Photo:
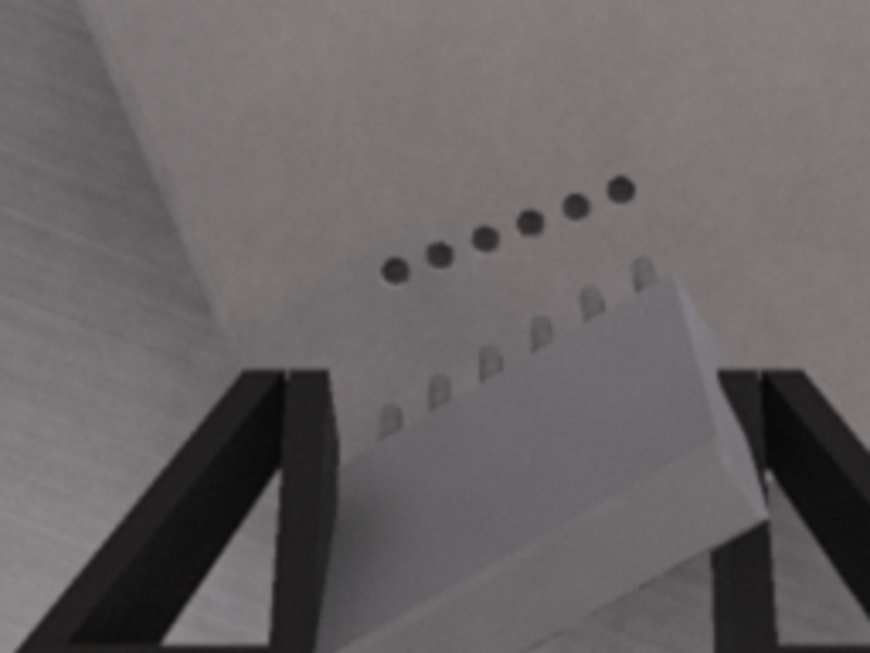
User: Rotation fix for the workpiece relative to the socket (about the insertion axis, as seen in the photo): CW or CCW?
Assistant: CW
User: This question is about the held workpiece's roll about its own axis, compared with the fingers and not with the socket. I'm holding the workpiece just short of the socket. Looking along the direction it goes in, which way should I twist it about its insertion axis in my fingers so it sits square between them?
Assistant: Clockwise
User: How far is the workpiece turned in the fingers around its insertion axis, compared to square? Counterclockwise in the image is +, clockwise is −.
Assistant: 31°
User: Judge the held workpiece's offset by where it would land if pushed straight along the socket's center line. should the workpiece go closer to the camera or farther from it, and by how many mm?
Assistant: farther from the camera, 2.7 mm
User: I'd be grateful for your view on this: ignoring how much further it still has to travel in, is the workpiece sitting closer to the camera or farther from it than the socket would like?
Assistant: closer
